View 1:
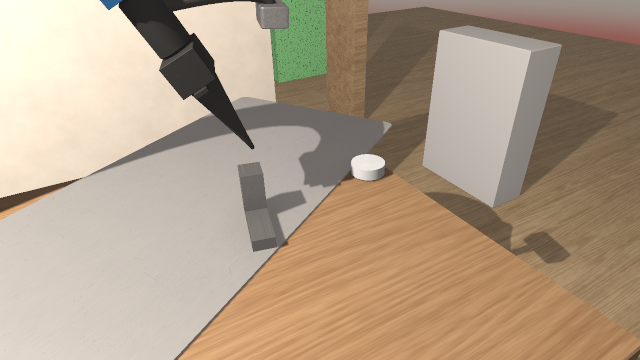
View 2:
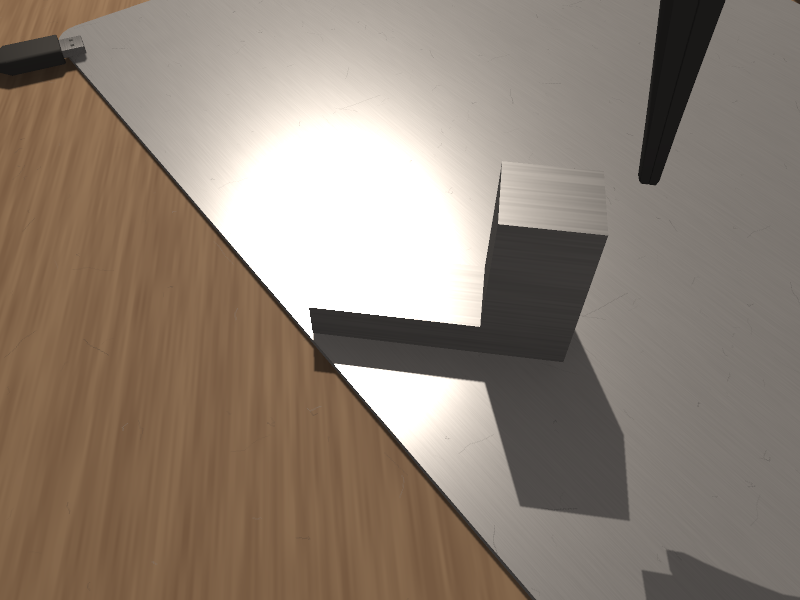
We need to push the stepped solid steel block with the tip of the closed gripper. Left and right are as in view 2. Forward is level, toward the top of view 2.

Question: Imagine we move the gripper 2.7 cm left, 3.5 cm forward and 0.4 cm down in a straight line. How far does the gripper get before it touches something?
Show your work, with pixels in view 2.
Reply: Path of the gripper's tip: [647, 183] to [536, 116]
Height above the table: 8.8 cm to 8.5 cm
Nothing is in the way.
Answer: All the way
